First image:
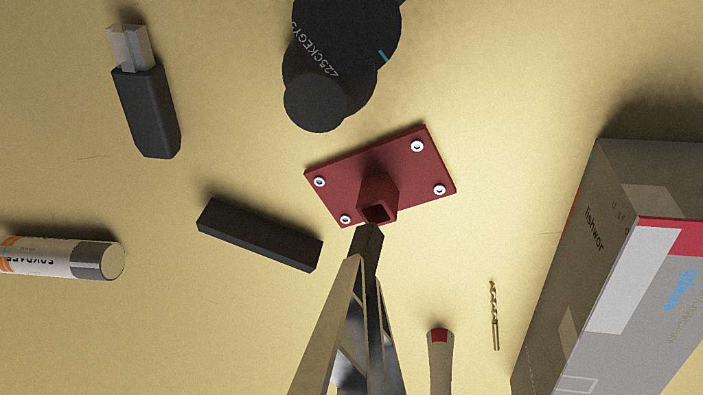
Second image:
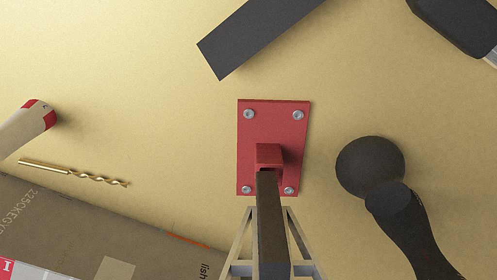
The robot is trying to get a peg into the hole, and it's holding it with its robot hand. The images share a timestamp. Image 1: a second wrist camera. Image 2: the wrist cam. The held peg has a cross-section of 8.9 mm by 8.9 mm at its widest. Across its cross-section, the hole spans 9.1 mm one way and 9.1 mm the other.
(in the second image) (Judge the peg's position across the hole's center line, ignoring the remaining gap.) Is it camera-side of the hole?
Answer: Yes.
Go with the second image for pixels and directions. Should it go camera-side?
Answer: No.
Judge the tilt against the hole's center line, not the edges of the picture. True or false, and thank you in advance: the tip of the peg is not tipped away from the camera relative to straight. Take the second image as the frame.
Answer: False
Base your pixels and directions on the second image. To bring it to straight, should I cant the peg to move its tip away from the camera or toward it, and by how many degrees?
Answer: Tip toward the camera, 5°
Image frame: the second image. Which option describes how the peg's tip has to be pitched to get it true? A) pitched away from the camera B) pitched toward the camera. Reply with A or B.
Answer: B
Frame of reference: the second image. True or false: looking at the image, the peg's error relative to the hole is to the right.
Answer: False
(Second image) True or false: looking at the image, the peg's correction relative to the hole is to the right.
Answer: True
